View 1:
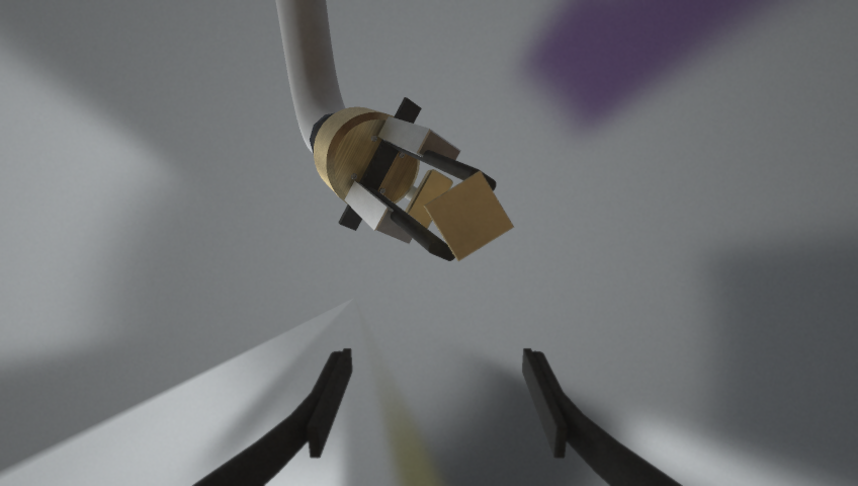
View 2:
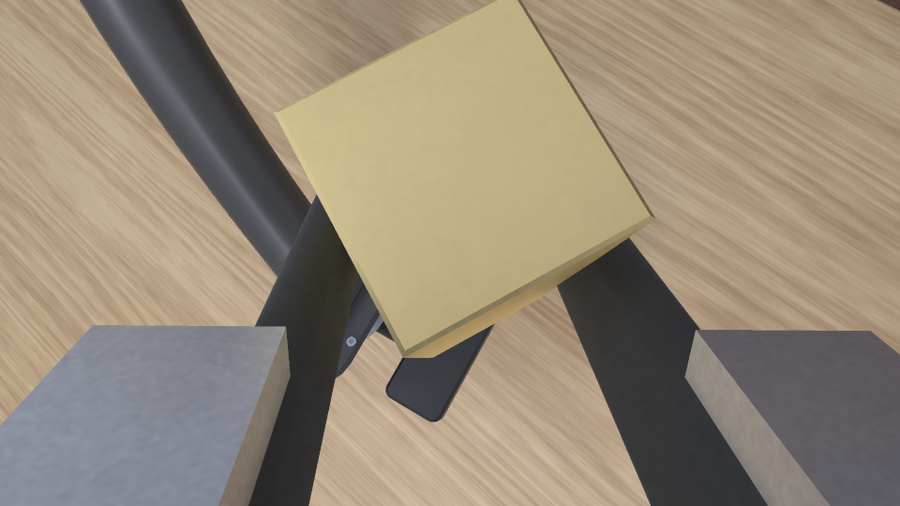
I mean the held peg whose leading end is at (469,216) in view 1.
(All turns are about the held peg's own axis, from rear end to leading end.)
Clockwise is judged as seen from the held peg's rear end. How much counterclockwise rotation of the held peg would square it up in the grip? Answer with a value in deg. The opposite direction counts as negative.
-29

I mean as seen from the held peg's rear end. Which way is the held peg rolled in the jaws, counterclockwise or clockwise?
Counterclockwise

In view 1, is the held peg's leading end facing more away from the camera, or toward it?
Toward

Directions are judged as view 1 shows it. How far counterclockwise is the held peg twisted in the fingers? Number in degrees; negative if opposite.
-29

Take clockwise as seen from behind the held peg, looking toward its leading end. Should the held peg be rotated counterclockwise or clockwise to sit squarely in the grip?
Clockwise
